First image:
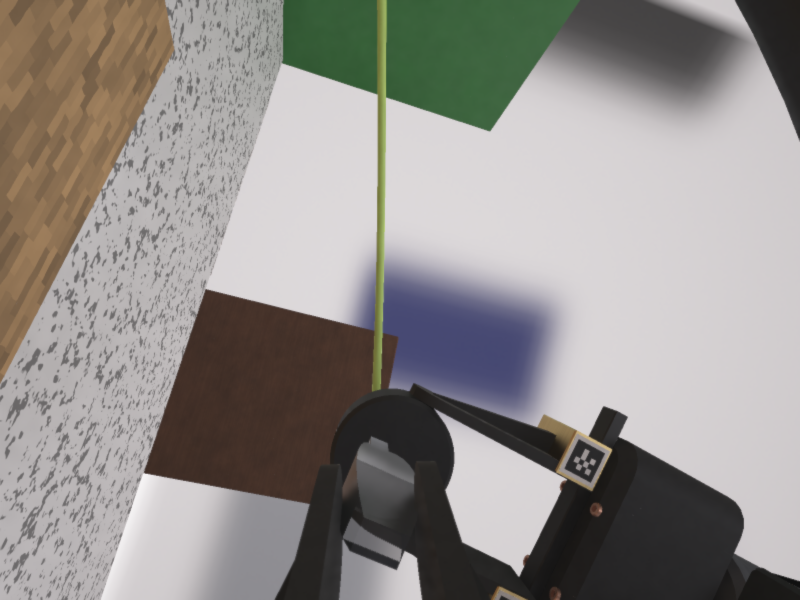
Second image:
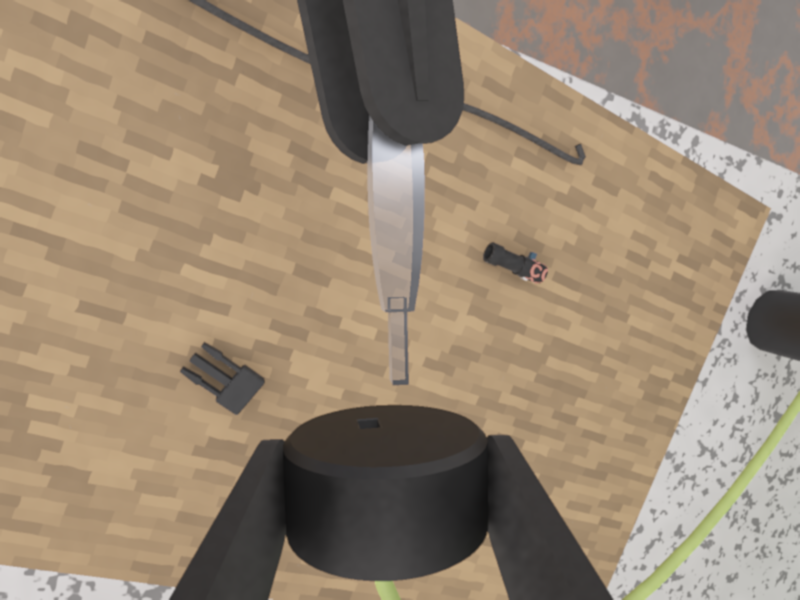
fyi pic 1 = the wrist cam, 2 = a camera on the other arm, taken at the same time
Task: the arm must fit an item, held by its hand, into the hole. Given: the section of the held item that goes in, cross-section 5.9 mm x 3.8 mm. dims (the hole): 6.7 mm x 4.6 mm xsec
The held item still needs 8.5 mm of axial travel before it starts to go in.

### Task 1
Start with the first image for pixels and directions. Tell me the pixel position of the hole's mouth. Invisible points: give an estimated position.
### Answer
x=374, y=461
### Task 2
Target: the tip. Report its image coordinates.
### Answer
x=377, y=444
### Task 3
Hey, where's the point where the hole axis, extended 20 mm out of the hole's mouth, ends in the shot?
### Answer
x=374, y=479
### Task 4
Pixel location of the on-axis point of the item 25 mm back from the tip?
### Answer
x=377, y=466
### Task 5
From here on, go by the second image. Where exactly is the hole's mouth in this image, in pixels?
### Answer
x=369, y=423
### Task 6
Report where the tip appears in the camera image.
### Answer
x=399, y=382
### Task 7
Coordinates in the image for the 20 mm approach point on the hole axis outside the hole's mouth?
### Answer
x=366, y=336
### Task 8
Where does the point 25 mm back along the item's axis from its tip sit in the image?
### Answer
x=396, y=275
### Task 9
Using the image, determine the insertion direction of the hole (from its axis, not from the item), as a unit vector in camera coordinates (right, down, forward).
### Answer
[0.02, 1.00, 0.06]
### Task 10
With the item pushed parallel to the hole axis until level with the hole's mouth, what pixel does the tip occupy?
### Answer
x=399, y=418
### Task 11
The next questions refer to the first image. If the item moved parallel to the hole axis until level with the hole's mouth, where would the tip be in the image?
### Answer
x=376, y=439
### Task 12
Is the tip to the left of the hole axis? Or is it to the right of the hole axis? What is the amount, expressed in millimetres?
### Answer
0.8 mm right
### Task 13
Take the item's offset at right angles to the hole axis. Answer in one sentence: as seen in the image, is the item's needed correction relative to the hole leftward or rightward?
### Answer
Its needed correction is leftward.
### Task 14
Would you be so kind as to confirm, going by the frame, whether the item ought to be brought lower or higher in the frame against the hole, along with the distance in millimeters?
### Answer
Lower, 7.7 mm
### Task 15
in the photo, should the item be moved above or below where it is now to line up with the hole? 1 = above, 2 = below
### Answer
2
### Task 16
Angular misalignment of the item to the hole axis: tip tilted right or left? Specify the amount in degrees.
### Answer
0°
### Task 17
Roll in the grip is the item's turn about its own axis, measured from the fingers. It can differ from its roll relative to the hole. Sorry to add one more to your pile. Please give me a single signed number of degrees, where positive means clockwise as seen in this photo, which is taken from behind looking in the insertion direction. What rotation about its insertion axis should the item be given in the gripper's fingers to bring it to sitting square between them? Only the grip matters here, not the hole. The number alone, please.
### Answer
-24
